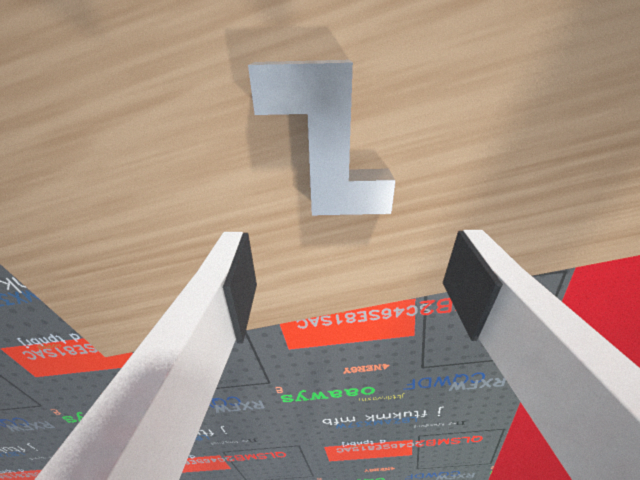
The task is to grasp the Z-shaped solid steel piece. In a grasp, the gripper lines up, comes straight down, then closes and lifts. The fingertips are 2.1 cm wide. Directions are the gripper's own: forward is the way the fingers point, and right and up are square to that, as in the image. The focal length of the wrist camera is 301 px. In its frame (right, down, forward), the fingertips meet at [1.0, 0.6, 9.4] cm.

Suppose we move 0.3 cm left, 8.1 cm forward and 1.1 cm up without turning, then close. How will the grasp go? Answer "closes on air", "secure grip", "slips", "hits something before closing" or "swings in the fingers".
secure grip
